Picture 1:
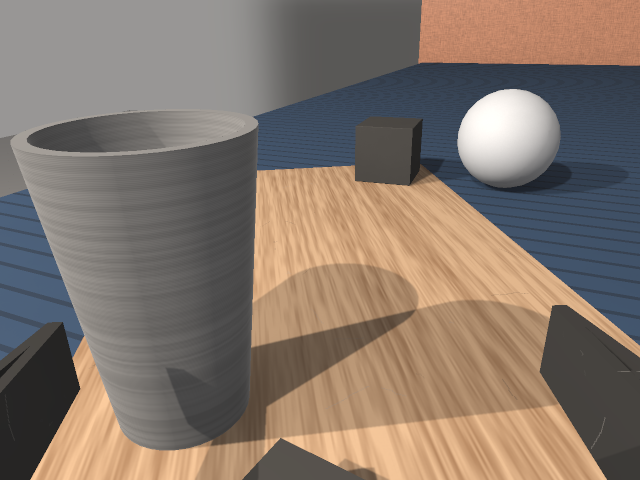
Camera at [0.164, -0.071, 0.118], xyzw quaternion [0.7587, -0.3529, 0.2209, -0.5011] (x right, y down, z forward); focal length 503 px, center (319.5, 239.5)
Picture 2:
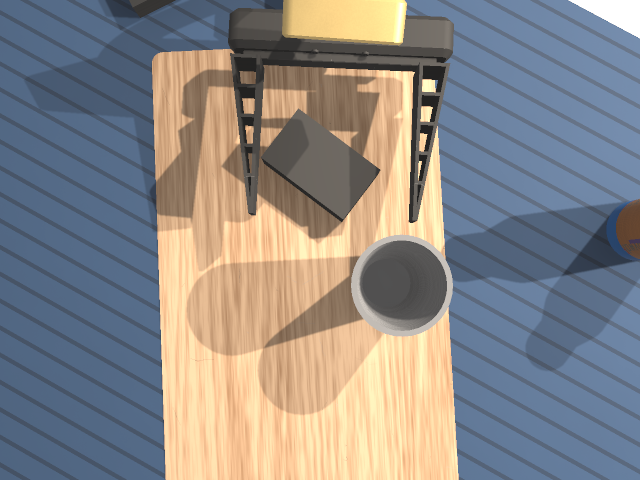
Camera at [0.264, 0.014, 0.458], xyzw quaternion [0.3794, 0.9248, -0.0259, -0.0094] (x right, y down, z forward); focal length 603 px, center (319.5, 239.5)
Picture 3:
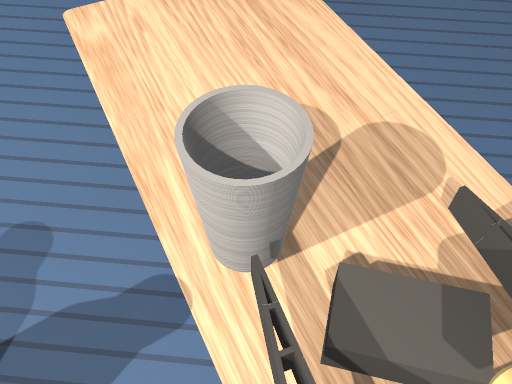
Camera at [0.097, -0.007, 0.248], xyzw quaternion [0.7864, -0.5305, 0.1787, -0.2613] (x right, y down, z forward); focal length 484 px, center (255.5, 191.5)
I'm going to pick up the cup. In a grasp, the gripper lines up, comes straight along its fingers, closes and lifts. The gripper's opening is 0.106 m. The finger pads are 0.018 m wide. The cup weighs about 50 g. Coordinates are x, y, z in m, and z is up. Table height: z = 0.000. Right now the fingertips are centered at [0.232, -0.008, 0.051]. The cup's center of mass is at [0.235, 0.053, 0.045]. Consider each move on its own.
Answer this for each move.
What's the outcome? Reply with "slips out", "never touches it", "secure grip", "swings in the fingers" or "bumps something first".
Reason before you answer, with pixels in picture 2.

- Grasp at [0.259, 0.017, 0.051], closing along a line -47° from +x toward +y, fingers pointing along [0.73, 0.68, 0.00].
Open fingertips: [251, 267] and [408, 274]
Their height above the table: 0.051 m
Way in: a finger hits the cup at [411, 247].
Answer: bumps something first

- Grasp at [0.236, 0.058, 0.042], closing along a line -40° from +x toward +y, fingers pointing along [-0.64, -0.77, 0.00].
Open fingertips: [320, 297] and [473, 284]
Their height above the table: 0.042 m
Way in: clear.
The fingers overlap it by 0.022 m from their tips.
Width at the pads: 0.051 m
Once gripped, the pads press on it about 10° from head-on.
Weight: about 50 g
Center of mass: [392, 284]
The pads can hold that.
Answer: secure grip

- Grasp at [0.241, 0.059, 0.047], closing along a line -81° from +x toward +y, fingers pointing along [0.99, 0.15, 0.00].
Open fingertips: [329, 250] and [455, 343]
Their height above the table: 0.047 m
Way in: clear.
The fingers overlap it by 0.034 m from their tips.
Width at the pads: 0.054 m
Once gripped, the pads press on it about 5° from head-on.
Weight: about 50 g
Center of mass: [392, 284]
The pads can hold that.
Answer: secure grip

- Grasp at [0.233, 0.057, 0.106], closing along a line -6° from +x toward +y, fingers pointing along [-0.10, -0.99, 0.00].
Open fingertips: [340, 346] and [481, 232]
Their height above the table: 0.106 m
Way in: clear.
Between the pads: nothing. They close 0.005 m to the side of it.
Answer: never touches it
